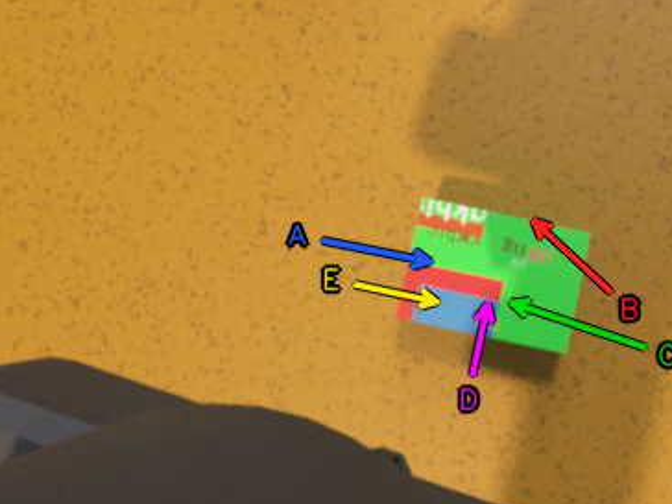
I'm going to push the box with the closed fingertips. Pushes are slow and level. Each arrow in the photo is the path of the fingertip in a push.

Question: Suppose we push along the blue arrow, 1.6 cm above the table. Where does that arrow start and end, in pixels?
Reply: From (323, 240) to (429, 261)

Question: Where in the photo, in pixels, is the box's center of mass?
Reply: (495, 274)

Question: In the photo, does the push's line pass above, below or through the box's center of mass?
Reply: Through it

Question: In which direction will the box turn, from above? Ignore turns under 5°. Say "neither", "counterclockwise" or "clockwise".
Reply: neither
